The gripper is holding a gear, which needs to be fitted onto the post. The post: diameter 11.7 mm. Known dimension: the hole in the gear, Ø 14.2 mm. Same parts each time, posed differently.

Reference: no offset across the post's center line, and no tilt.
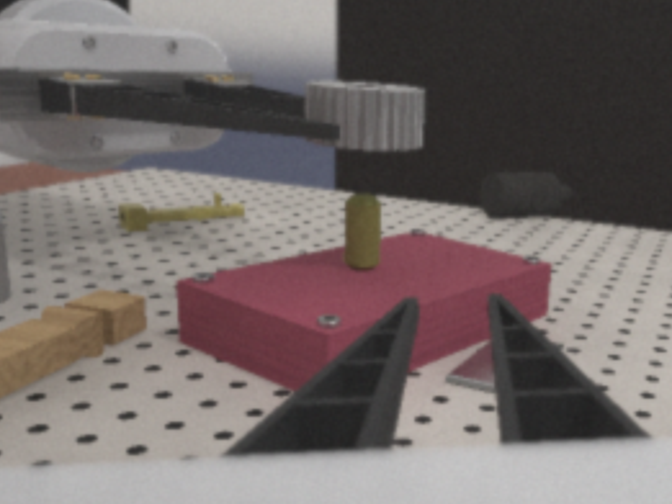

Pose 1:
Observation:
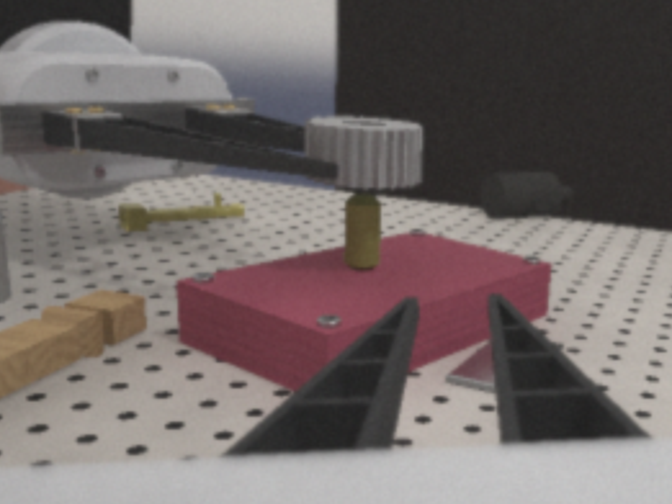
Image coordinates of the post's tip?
[363, 196]
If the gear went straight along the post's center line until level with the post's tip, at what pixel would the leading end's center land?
[363, 196]

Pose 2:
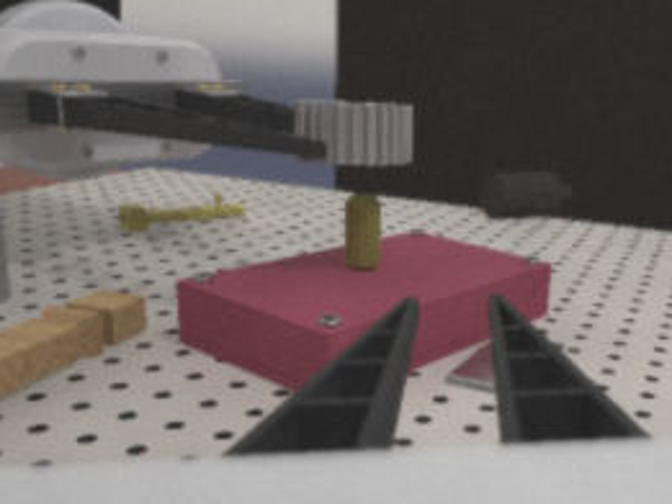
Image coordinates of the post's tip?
[363, 196]
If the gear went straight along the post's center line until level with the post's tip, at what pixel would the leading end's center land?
[352, 197]

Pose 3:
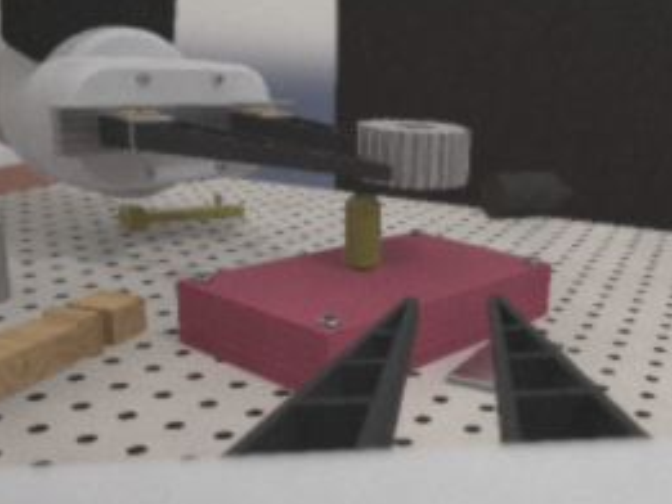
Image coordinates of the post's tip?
[363, 196]
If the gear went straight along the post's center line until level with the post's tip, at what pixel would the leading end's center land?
[412, 194]
